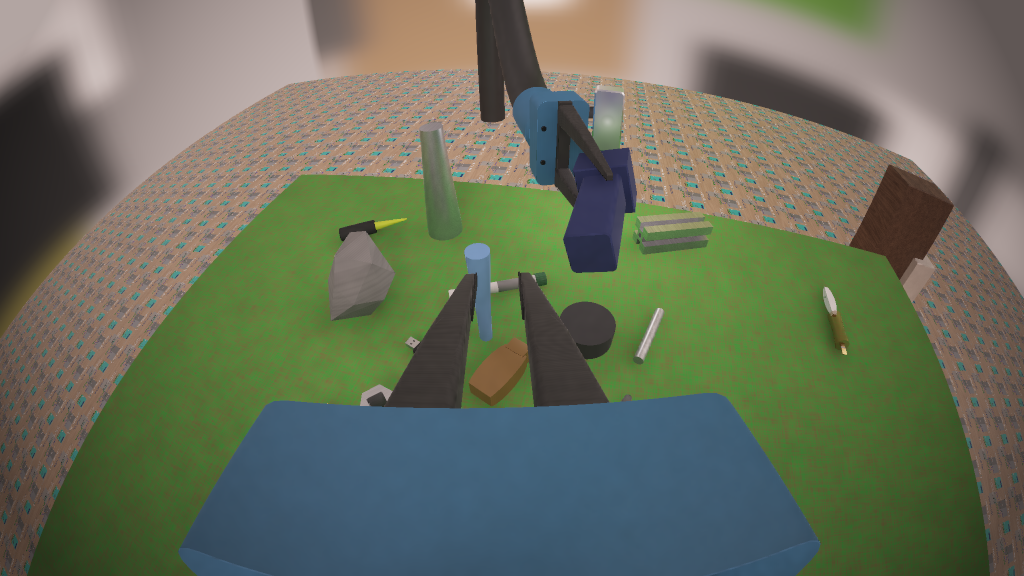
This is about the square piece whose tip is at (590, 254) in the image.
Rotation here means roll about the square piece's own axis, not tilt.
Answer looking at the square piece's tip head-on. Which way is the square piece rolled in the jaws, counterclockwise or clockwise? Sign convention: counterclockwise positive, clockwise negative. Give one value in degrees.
+17
